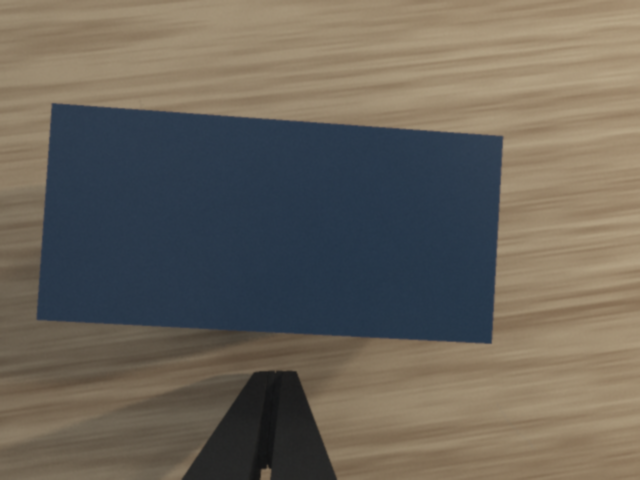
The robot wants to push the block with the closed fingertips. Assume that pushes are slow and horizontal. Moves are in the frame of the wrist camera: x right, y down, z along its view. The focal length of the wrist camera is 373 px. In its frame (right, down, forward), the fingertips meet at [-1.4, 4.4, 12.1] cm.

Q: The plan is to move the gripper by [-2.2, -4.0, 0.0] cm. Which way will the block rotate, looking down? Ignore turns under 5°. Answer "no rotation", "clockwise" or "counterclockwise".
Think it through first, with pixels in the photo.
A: The push goes from [275, 376] to [208, 252].
In the photo, it goes mostly up.
The center of mass is at [284, 230]. Projected to the push's height, it's at [288, 233].
The push's line passes left of the center of mass.
Pushing up, left of the center of mass, turns it clockwise.
Answer: clockwise

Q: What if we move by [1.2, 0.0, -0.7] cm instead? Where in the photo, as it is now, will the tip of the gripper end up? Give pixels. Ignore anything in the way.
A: [312, 384]
